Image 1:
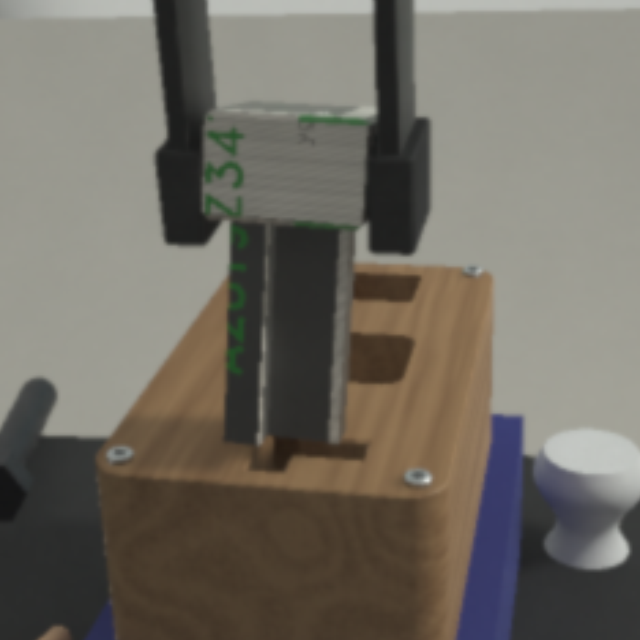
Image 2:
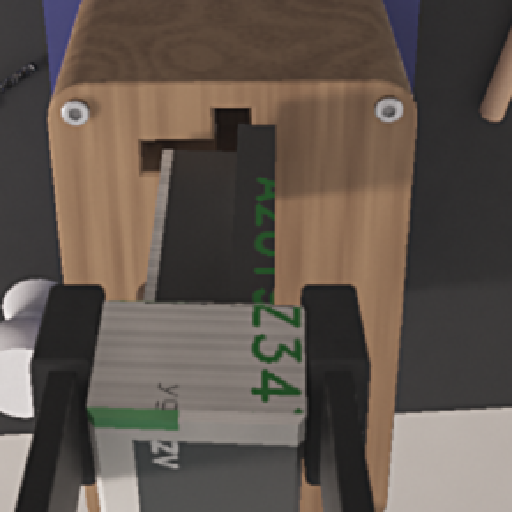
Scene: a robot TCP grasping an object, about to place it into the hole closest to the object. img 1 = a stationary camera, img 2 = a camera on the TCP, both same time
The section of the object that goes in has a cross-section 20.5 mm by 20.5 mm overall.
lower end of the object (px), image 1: [289, 431]
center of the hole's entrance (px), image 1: [311, 446]
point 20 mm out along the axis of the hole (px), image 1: [308, 352]
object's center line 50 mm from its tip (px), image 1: [300, 173]
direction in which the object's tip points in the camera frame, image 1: [-0.04, 0.97, 0.23]
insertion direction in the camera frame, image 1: [0.05, 0.92, 0.39]
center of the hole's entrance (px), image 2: [196, 157]
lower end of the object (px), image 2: [219, 165]
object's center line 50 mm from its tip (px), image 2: [202, 403]
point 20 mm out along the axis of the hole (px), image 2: [193, 222]
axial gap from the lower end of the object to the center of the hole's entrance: 3.0 mm
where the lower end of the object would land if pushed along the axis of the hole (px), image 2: [219, 156]
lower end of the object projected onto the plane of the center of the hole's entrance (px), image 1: [290, 445]

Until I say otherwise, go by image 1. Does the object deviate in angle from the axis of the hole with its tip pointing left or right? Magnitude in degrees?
left, 4.8°

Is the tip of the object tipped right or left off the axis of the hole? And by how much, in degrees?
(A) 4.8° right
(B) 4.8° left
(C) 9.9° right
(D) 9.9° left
B

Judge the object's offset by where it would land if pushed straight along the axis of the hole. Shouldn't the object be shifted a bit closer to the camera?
Yes

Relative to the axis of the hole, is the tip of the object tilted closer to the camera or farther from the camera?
closer

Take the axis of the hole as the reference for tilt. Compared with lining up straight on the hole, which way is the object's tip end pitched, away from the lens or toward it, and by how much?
Toward the lens, 9.5°
